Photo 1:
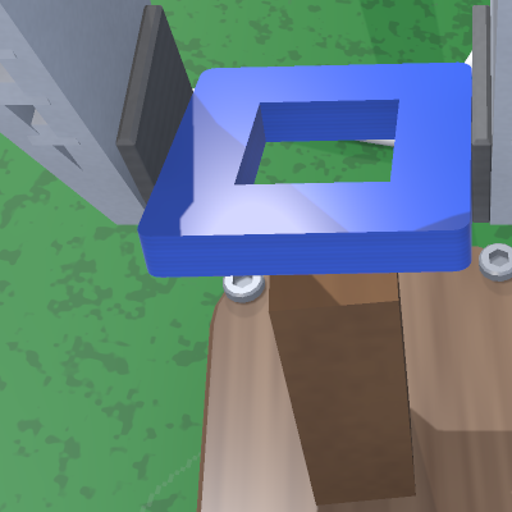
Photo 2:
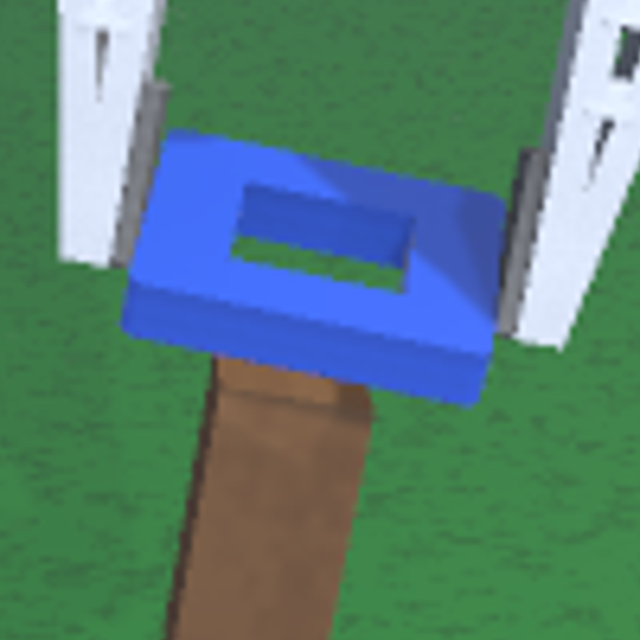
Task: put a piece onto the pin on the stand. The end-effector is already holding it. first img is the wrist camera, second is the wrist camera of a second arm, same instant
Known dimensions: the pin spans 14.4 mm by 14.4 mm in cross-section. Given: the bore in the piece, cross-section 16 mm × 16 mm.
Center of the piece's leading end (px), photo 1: (326, 180)
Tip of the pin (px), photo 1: (332, 253)
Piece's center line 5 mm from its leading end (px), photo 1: (321, 143)
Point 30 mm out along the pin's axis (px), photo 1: (303, 65)
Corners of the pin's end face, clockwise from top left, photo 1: (271, 210), (392, 200), (398, 300), (268, 311)
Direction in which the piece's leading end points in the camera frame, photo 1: [0.03, 0.83, 0.55]
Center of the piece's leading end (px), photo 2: (311, 290)
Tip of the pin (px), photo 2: (293, 378)
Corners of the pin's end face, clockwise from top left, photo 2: (214, 347), (362, 370), (375, 411), (220, 387)
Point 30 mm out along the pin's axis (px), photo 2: (354, 57)
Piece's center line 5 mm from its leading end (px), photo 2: (322, 241)
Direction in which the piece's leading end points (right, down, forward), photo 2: [-0.15, 0.78, 0.60]
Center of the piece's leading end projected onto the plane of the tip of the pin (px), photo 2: (293, 387)
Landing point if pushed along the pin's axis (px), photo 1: (334, 231)
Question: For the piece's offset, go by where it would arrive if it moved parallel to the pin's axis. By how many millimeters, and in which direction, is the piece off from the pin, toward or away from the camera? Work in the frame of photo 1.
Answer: 3 mm away from the camera
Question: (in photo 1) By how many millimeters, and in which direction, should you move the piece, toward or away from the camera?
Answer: 3 mm toward the camera
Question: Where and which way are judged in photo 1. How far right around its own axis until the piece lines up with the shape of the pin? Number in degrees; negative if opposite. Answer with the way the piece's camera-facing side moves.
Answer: 6
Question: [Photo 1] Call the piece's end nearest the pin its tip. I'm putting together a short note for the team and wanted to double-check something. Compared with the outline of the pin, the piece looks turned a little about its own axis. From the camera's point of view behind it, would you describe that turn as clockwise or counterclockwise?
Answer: Clockwise
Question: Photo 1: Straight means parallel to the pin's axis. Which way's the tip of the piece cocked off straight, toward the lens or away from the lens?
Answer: Toward
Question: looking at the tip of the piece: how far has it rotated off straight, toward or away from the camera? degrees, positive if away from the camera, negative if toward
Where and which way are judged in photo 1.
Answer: -14°
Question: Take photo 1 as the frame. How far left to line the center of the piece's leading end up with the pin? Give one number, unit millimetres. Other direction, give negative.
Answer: 1
